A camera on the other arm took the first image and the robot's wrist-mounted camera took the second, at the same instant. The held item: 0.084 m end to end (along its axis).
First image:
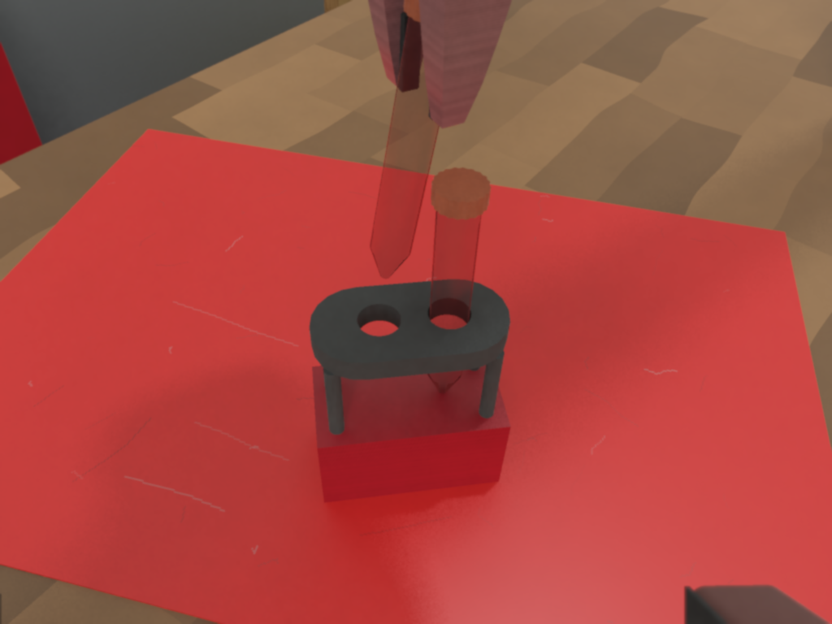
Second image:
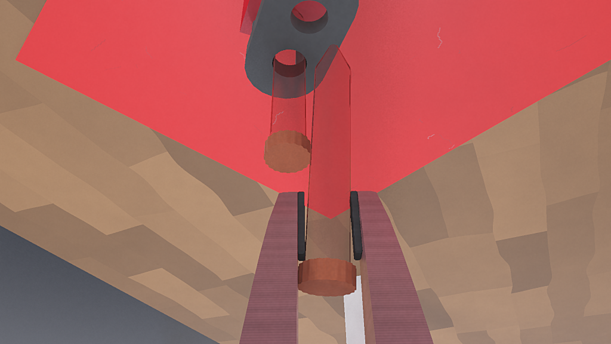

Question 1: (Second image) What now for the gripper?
Swing the held item's rear end 4.0° right and 7.6° towards the camera, pivoting on its tip. Move the held item 7.9 mm left and 6.8 mm towards the camera. Then slide it straight in.
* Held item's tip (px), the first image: (385, 275)
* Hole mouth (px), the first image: (379, 319)
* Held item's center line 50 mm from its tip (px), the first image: (414, 129)
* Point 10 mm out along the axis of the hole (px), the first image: (379, 295)
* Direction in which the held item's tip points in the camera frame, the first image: [-0.18, 0.70, 0.69]
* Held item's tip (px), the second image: (333, 47)
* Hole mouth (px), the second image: (309, 17)
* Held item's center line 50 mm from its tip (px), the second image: (329, 171)
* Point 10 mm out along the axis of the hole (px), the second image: (309, 35)
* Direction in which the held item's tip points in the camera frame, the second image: [0.05, -0.86, 0.51]
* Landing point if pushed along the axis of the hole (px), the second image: (332, 32)
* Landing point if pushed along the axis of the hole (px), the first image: (385, 295)
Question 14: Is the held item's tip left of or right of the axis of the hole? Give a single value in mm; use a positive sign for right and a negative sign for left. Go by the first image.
1.8
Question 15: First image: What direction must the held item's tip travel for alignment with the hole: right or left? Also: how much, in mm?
Left, 1.8 mm
